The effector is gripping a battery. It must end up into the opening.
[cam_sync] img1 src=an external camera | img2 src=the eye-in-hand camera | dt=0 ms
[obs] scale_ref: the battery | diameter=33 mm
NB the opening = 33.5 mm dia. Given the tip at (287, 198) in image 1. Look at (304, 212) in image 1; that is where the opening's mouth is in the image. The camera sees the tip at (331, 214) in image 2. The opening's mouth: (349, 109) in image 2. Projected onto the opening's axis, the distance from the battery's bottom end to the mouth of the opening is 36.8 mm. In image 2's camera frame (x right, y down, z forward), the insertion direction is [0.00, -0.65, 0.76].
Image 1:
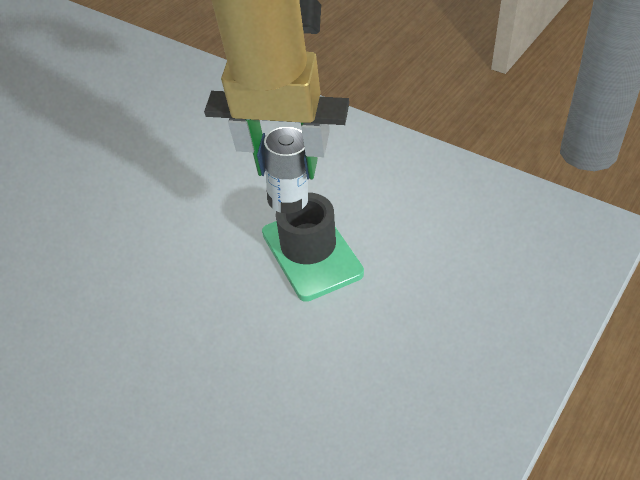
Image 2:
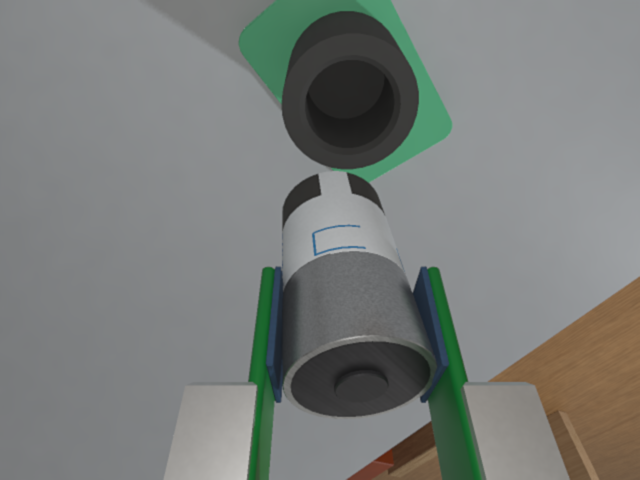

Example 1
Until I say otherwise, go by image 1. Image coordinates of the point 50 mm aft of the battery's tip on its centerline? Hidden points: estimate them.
(286, 152)
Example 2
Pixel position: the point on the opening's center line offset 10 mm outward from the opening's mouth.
(303, 204)
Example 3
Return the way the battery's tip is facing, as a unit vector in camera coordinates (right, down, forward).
[-0.02, 0.66, 0.75]
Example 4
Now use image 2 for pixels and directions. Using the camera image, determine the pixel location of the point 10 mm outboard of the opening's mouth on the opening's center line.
(351, 120)
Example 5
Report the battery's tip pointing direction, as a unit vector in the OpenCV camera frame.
[-0.08, -0.64, 0.76]
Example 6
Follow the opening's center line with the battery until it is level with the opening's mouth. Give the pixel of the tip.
(329, 160)
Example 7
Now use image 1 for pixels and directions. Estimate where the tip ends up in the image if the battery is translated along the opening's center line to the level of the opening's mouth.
(291, 229)
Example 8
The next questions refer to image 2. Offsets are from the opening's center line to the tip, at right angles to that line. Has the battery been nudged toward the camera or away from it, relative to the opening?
Away from it
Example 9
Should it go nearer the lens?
Yes
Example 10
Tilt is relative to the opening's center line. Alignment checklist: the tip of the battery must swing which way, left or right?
right
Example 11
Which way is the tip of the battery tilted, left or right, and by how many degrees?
Left, 4 degrees
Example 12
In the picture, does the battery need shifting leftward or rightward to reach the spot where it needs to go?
It needs shifting rightward.
